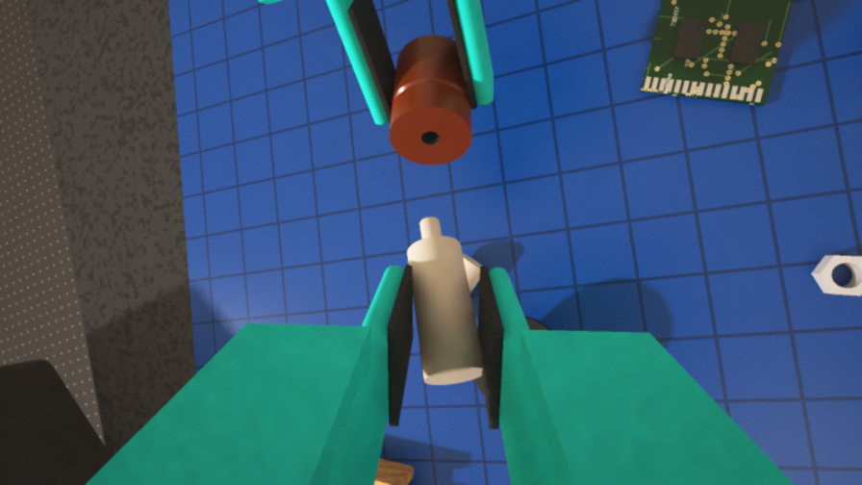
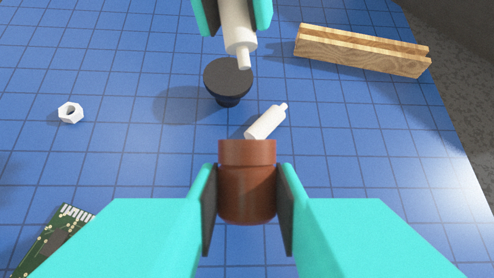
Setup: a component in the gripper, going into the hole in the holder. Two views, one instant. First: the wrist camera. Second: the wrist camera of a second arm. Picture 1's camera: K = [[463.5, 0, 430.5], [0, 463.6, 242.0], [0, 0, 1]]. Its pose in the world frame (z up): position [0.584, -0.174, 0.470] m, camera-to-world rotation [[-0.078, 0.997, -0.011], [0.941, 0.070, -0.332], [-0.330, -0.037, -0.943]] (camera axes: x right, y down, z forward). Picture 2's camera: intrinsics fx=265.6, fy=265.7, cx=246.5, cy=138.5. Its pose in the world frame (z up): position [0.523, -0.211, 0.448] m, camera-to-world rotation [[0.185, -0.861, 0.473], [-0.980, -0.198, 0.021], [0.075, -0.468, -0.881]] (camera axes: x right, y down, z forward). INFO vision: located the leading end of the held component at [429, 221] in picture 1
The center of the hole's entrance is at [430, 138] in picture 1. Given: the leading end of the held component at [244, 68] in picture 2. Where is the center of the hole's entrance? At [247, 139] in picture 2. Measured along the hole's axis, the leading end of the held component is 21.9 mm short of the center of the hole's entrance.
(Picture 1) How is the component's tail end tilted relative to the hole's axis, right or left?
Right
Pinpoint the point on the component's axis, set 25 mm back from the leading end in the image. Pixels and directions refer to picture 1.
[450, 349]
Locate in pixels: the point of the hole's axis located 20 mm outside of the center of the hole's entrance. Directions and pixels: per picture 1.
[427, 215]
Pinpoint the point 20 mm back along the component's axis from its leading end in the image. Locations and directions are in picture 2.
[234, 5]
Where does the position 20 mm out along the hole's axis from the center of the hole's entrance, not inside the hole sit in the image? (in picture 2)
[247, 74]
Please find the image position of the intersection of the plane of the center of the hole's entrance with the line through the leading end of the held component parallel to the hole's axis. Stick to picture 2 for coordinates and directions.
[244, 139]
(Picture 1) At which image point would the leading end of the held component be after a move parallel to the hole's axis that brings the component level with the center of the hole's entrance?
[432, 136]
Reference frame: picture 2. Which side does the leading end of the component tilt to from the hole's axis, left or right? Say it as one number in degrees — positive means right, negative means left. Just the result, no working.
9
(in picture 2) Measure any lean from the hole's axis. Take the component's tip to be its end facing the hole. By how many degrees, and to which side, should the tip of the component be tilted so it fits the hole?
9° to the left
